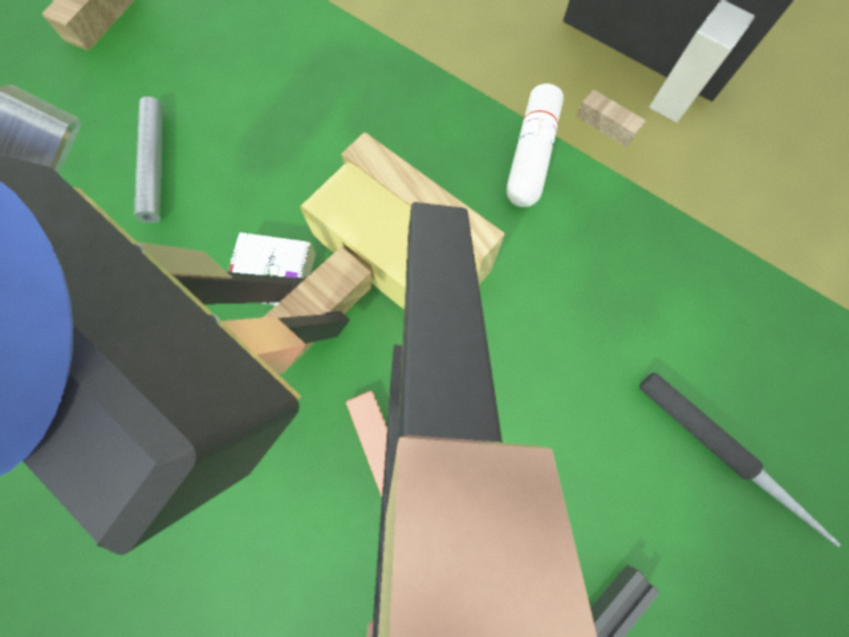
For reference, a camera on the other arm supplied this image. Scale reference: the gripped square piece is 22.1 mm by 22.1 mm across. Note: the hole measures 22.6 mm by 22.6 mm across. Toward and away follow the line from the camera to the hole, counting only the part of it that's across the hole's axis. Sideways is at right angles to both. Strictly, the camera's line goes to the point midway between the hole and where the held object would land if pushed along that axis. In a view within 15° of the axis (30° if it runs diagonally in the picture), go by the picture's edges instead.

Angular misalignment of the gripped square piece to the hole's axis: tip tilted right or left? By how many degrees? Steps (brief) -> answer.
Tip at (358,266)
30 mm back along its center line: (320,302)
If it were straight, that would be at (321,304)
The difference has a component of 2.6 px left
At about 1.83 px/mm, that's 2.6 / 1.83 = 1.4 mm
Its tail end leans asin(1.4 / 30) = 3° that way, so its tip points right
=> right, 3°
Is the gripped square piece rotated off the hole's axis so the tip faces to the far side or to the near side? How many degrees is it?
far side, 5°
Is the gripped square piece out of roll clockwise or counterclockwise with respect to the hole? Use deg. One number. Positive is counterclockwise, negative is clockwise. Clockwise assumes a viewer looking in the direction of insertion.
-4
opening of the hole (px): (359,261)
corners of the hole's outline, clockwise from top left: (341,240), (371,265), (375,280), (347,258)
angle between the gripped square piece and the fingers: 61°
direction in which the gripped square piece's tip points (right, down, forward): [0.65, -0.69, 0.32]
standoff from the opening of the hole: 2.2 mm
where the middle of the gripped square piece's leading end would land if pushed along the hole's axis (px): (360,264)
